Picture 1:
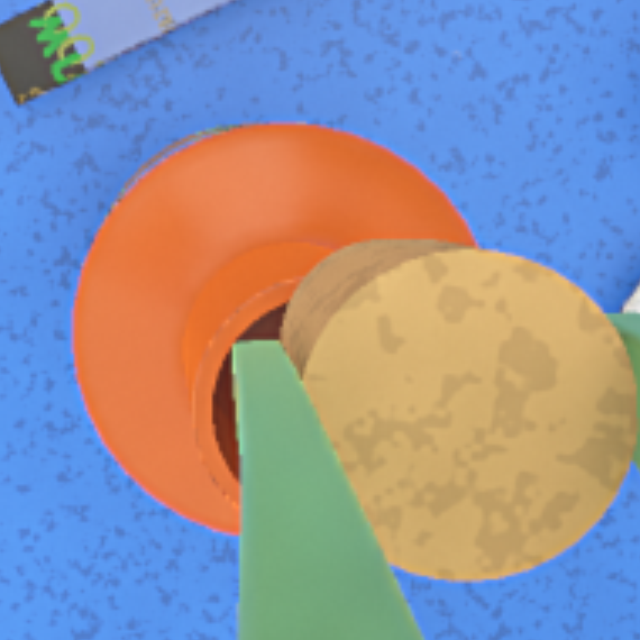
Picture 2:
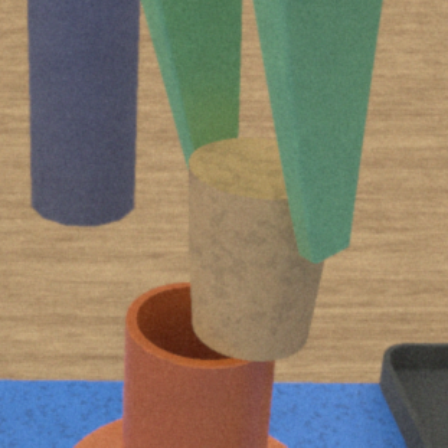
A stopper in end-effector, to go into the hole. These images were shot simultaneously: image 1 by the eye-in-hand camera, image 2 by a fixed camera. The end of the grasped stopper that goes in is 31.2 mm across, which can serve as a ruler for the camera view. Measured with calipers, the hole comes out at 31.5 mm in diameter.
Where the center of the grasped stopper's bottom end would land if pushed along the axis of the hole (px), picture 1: (384, 341)
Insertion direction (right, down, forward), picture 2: [0.01, 0.93, 0.36]

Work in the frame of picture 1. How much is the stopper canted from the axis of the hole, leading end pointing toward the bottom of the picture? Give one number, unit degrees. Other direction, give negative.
0
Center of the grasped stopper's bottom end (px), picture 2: (249, 326)

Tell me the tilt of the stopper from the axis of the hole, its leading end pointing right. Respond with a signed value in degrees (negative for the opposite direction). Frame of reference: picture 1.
0

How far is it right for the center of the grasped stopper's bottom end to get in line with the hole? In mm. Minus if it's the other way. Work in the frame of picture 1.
-7

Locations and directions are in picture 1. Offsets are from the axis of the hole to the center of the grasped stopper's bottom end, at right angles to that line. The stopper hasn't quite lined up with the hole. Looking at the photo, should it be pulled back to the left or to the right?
It should be pulled back to the left.
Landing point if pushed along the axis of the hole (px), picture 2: (249, 327)
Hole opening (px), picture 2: (200, 321)
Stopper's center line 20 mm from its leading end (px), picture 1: (417, 371)
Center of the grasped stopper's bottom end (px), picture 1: (384, 341)
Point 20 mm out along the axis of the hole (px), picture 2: (204, 249)
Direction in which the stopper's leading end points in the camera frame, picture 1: [0.04, -0.09, 1.00]
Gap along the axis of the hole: 0 mm
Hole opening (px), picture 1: (329, 410)
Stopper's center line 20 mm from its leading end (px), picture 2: (255, 254)

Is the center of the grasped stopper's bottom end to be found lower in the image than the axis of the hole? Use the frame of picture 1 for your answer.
No
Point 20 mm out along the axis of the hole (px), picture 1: (354, 449)

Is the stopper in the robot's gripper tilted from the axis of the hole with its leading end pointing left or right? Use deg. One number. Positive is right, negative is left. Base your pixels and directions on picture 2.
0
